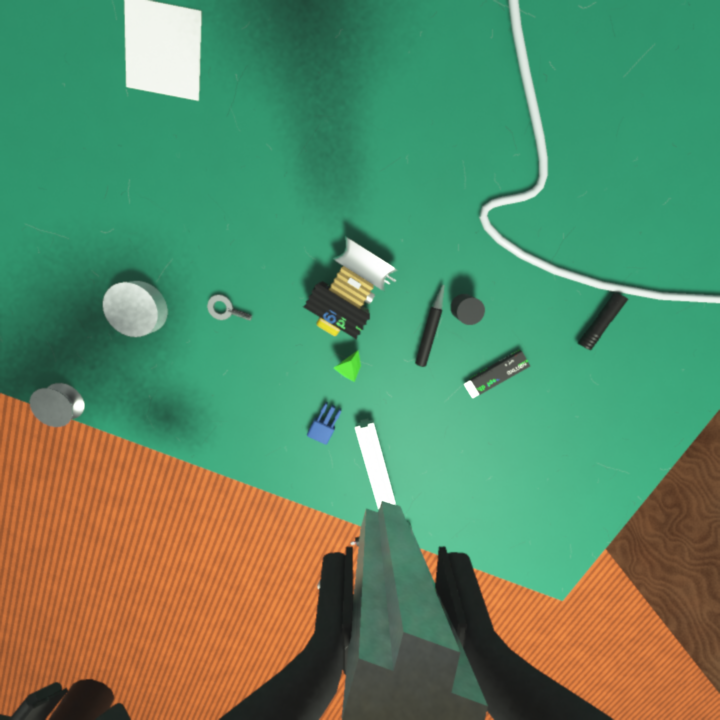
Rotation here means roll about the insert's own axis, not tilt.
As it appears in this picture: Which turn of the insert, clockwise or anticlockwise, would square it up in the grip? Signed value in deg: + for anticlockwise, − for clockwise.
17
